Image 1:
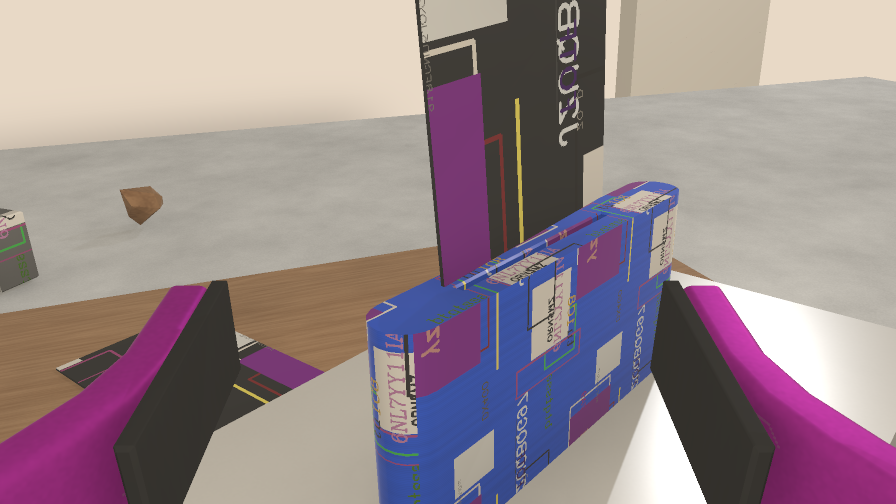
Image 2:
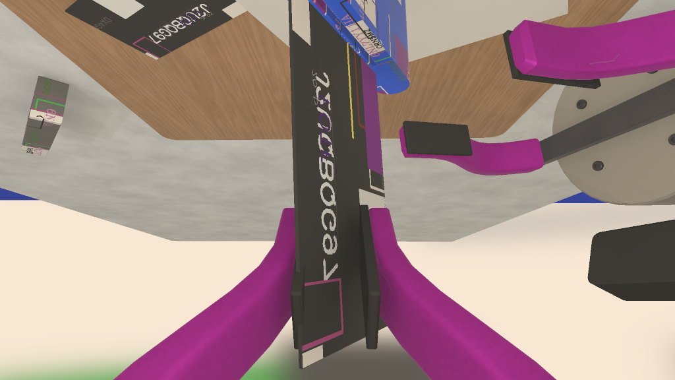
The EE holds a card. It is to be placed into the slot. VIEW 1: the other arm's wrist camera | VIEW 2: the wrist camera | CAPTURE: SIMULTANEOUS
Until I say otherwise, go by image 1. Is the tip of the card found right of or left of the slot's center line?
left

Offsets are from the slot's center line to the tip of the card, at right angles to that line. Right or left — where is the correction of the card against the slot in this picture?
Right

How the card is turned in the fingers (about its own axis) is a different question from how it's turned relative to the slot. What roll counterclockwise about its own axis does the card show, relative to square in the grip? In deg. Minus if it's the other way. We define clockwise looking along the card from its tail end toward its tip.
28

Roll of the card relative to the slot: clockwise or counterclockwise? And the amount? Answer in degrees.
3° clockwise

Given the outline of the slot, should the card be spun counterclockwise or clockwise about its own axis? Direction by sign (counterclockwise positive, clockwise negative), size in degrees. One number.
3

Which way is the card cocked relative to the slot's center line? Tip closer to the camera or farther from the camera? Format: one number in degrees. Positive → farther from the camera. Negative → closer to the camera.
4

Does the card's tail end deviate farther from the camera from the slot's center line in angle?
no

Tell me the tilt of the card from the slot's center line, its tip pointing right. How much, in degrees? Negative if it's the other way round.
3

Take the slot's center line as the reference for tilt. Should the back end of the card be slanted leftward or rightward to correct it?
It should be slanted rightward.

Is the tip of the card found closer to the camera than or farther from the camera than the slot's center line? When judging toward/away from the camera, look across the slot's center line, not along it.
closer

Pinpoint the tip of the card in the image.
(530, 236)

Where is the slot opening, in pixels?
(540, 245)

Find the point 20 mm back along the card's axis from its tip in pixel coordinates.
(528, 146)

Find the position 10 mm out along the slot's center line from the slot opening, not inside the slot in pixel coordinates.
(541, 202)

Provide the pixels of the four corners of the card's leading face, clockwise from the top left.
(446, 283), (595, 197), (599, 198), (449, 285)

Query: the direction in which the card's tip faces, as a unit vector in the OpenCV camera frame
[0.08, 0.89, 0.44]

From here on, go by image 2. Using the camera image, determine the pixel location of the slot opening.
(335, 21)

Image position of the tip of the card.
(340, 37)

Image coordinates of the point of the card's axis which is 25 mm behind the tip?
(345, 116)

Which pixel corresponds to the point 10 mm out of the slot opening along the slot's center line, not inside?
(335, 51)

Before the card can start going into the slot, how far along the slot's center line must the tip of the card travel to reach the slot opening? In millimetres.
3.2 mm

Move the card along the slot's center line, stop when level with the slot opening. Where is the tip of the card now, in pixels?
(340, 28)

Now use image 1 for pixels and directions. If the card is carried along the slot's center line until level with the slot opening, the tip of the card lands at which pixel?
(530, 250)

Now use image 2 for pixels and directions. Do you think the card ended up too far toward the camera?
No

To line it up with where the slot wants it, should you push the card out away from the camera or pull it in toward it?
Pull in

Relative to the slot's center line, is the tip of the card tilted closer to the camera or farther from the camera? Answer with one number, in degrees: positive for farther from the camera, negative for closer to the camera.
-4

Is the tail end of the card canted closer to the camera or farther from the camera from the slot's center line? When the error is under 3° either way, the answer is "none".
farther
